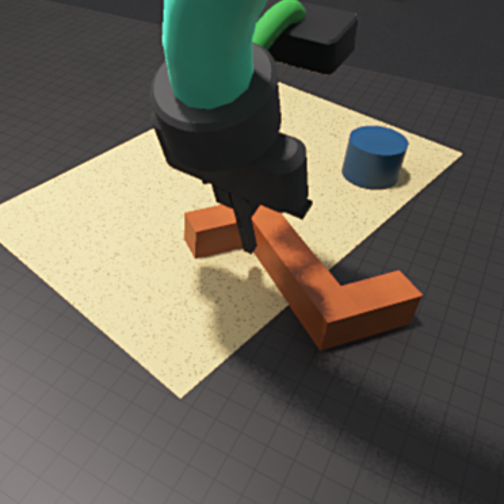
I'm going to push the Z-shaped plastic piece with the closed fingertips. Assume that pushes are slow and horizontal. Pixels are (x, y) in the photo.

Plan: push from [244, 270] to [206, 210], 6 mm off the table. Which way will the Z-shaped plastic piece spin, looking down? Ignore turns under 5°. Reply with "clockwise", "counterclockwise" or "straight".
clockwise

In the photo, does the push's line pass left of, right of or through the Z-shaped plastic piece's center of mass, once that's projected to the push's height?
Left of it

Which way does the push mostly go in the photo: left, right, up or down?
up
